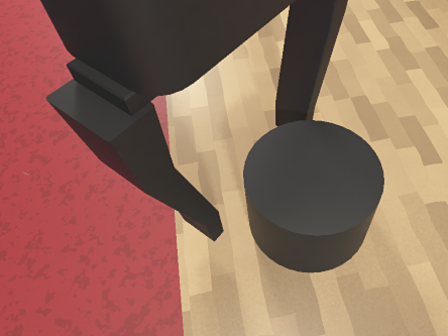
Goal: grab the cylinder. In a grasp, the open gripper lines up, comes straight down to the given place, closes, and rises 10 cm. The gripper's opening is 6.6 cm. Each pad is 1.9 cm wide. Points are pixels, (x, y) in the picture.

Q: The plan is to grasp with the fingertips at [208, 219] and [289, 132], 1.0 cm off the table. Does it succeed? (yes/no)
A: no
